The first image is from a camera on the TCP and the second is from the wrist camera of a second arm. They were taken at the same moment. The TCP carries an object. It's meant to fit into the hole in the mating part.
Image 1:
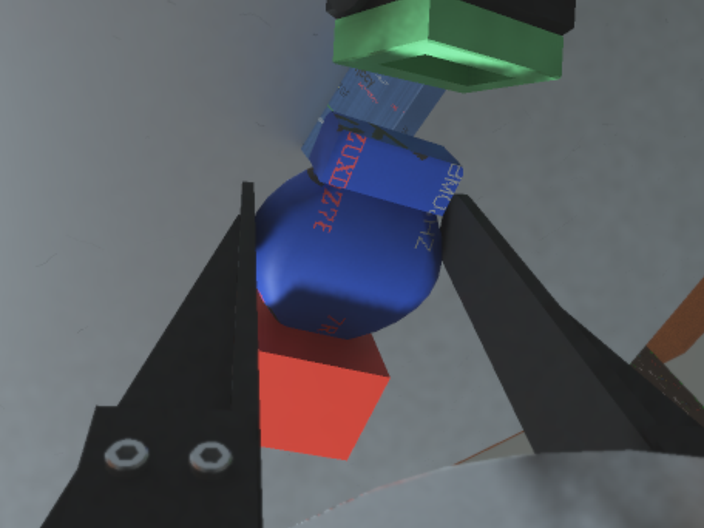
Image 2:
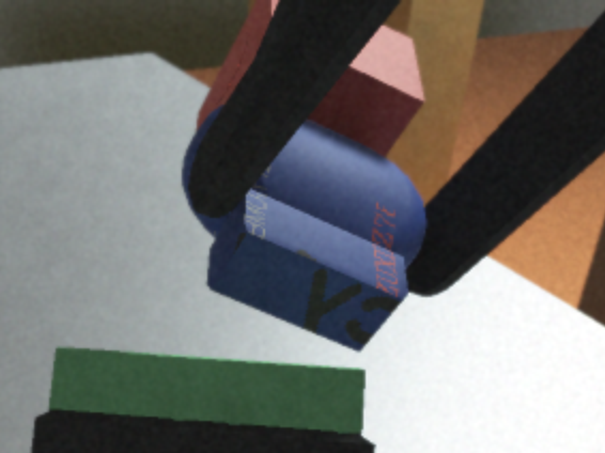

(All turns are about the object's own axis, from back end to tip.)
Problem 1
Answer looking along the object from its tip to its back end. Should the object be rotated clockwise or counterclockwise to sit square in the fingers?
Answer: clockwise
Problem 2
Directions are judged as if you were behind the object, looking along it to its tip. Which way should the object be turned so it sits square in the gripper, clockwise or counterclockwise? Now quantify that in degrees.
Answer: counterclockwise, 6 degrees
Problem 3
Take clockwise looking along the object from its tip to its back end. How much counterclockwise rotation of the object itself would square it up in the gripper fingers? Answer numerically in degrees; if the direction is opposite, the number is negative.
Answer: -6
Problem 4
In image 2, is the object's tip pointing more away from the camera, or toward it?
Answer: toward
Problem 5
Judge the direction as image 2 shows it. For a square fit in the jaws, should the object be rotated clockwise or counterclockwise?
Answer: clockwise
